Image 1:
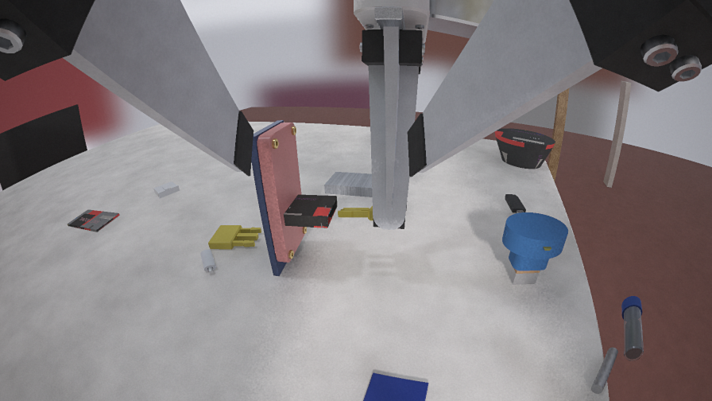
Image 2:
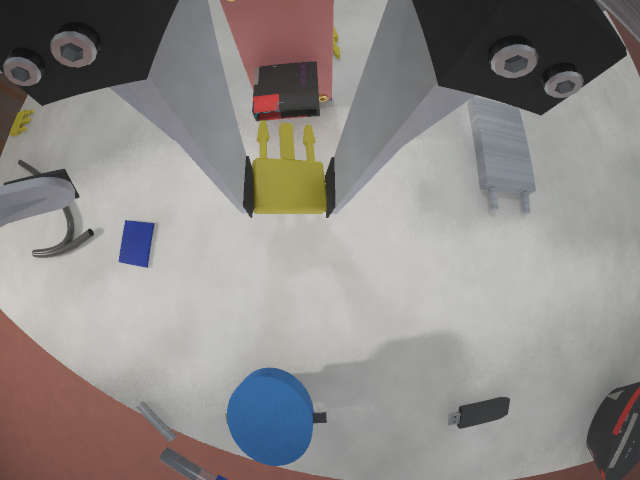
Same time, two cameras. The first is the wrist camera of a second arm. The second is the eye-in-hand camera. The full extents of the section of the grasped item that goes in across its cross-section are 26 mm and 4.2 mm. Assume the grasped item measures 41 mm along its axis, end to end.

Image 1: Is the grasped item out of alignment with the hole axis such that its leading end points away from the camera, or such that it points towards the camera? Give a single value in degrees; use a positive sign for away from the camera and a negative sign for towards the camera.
-2
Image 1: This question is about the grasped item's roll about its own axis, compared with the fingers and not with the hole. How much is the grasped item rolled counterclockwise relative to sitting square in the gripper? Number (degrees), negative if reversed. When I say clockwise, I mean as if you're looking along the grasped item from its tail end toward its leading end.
-15
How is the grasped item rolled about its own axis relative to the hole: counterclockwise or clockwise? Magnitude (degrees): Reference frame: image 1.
clockwise, 22 degrees
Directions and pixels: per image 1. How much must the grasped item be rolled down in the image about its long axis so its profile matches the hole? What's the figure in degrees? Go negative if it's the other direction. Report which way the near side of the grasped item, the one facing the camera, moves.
22
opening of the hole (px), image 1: (332, 211)
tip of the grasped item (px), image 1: (340, 212)
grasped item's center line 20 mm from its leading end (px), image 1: (371, 212)
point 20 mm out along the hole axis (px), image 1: (362, 212)
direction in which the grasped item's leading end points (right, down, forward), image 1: [-1.00, -0.01, 0.09]
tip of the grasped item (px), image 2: (285, 124)
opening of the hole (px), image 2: (286, 114)
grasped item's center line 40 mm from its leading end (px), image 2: (291, 210)
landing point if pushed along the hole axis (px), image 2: (285, 114)
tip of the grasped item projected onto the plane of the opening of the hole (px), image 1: (332, 211)
